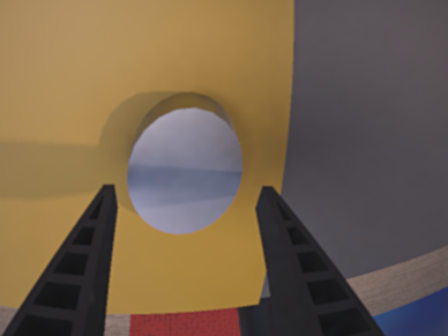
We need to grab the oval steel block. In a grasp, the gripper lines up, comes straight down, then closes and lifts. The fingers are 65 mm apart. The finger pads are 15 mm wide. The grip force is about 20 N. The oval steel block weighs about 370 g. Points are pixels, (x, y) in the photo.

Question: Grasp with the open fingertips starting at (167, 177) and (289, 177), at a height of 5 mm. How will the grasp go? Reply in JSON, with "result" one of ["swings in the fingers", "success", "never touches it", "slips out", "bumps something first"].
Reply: {"result": "bumps something first"}
